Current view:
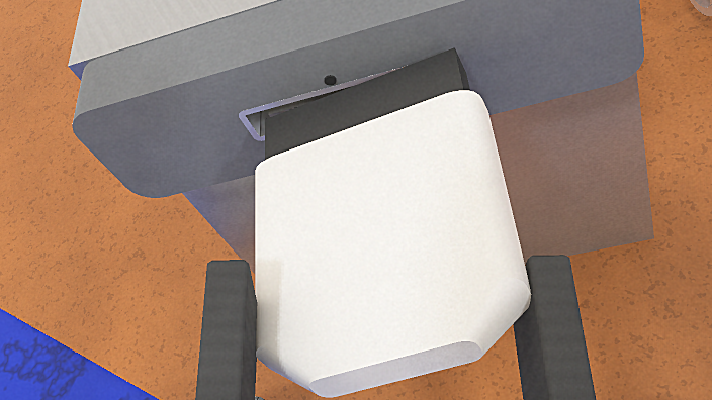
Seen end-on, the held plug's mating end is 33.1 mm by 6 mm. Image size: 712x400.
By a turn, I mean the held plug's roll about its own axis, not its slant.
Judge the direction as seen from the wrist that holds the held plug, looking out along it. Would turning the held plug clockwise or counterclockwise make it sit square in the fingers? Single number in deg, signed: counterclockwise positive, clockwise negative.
-24
